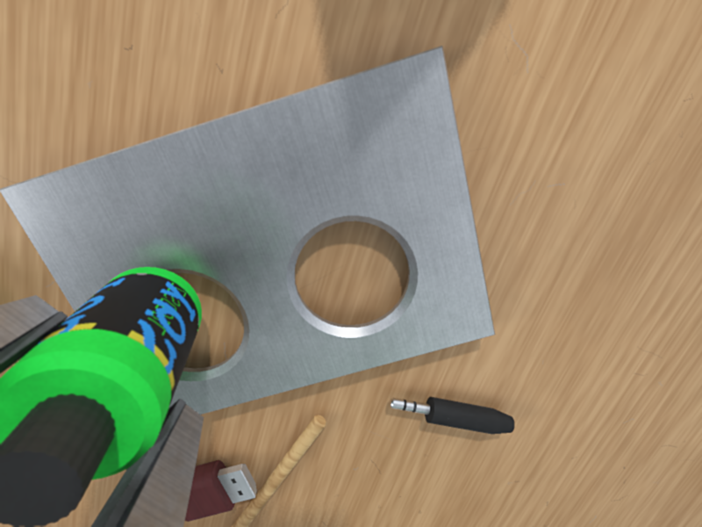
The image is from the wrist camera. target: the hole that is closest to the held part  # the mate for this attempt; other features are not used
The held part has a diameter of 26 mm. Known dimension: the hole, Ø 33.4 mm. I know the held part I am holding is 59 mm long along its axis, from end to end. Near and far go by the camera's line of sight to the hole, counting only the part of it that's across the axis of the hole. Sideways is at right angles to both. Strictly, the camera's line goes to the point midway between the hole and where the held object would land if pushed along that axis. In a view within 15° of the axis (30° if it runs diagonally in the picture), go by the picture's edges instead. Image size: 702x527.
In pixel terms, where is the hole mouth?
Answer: (184, 328)
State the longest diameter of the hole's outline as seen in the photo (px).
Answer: 119
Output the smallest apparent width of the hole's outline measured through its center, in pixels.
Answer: 97
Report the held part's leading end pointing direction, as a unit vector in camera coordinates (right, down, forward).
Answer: [-0.19, -0.30, 0.93]
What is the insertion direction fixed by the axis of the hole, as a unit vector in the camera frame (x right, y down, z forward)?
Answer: [-0.04, -0.35, 0.94]
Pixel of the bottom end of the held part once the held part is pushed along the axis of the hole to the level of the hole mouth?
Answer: (158, 304)
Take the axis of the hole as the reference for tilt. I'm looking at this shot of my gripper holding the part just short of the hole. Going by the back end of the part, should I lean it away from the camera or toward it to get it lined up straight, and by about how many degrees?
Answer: Away from the camera, 8°
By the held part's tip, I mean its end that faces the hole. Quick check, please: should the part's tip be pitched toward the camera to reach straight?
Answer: Yes
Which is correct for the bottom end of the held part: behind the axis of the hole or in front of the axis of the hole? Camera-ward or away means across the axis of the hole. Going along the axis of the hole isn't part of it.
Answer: In front
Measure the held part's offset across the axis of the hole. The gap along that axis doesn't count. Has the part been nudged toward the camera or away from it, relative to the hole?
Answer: Toward it
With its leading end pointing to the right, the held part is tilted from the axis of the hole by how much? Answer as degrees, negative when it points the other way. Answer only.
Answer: -5
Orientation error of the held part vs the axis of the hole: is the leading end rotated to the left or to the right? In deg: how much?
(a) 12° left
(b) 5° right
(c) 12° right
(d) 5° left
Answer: d
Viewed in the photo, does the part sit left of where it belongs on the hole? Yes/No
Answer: Yes
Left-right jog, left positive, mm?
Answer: -9.9 mm
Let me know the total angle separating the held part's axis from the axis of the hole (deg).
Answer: 9
